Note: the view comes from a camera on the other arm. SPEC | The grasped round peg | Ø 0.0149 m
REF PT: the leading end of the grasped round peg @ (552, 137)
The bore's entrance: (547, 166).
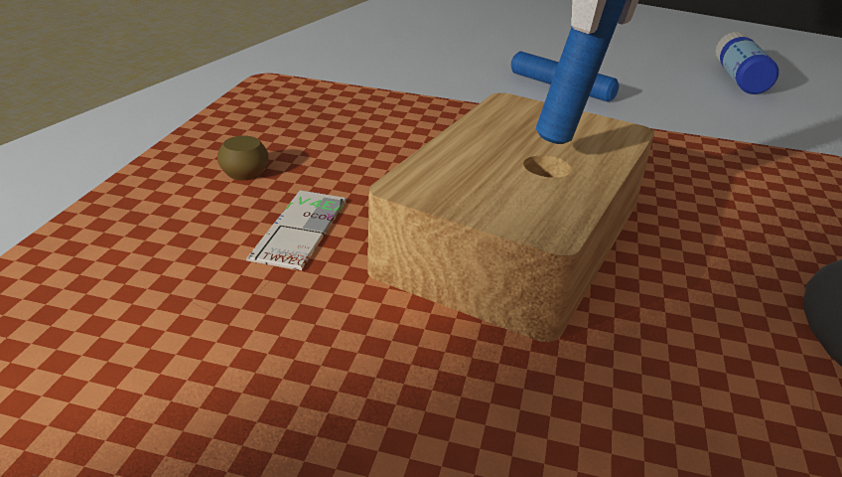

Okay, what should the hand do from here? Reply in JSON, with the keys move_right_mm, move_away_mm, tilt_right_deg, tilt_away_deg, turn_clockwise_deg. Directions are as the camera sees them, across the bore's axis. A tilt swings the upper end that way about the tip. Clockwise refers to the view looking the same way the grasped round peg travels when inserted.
{"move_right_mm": 0.0, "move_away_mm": -7.1, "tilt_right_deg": -10, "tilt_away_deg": -3, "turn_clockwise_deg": 0}
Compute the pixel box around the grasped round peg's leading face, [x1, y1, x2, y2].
[539, 131, 565, 144]
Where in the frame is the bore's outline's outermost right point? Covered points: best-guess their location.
(571, 169)
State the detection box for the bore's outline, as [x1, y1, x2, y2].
[523, 155, 571, 177]
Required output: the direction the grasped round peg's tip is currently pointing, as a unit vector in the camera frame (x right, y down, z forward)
[-0.24, 0.83, 0.51]
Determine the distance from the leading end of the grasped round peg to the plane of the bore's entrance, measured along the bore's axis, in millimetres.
8.9 mm
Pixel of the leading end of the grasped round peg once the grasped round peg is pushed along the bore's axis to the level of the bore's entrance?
(548, 158)
